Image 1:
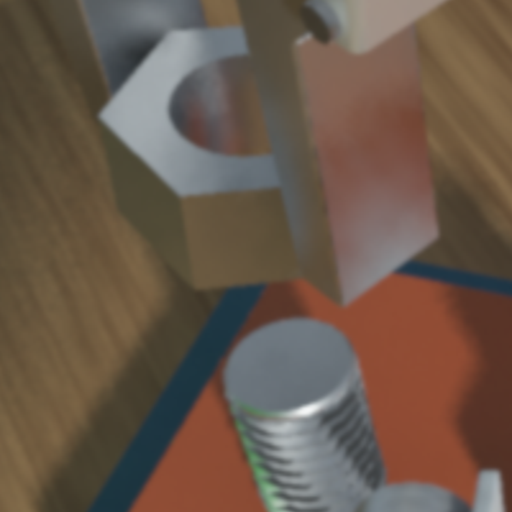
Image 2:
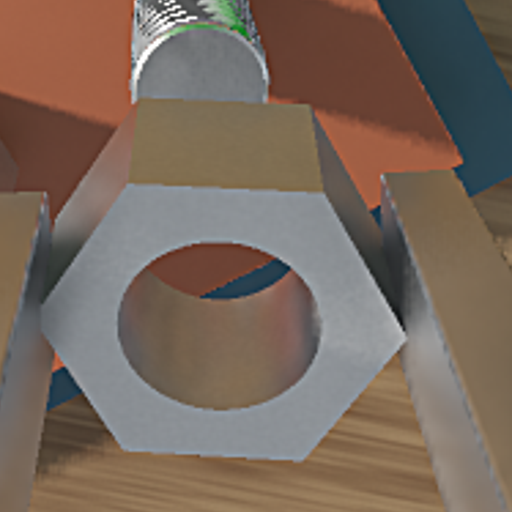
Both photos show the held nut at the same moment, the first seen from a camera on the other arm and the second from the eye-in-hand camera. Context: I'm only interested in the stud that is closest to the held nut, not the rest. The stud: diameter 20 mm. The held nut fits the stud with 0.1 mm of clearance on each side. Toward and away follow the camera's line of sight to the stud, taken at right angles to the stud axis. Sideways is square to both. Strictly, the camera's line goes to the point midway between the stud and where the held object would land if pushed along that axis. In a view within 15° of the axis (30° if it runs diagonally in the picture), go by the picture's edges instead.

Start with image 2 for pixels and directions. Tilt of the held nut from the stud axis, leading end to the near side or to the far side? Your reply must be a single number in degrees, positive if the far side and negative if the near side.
-5
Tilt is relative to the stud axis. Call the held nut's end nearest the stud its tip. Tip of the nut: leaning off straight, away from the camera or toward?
Toward
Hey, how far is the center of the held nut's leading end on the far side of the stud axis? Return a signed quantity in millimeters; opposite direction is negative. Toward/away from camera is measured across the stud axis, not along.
3
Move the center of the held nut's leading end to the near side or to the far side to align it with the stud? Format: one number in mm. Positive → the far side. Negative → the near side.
-3
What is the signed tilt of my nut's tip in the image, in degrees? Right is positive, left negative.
5°
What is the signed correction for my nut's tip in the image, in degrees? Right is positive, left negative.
-5°
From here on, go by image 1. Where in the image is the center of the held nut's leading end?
(260, 199)
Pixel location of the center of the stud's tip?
(289, 364)
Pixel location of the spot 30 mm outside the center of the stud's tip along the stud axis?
(246, 221)
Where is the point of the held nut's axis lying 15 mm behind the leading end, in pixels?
(250, 115)
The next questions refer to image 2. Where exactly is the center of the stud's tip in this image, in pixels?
(201, 89)
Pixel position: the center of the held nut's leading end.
(218, 225)
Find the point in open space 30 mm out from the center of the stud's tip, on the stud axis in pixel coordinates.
(215, 193)
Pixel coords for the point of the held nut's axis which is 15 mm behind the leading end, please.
(218, 314)
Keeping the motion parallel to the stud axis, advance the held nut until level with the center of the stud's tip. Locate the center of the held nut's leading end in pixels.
(202, 108)
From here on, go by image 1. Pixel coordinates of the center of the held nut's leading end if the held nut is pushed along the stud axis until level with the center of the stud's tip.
(303, 353)
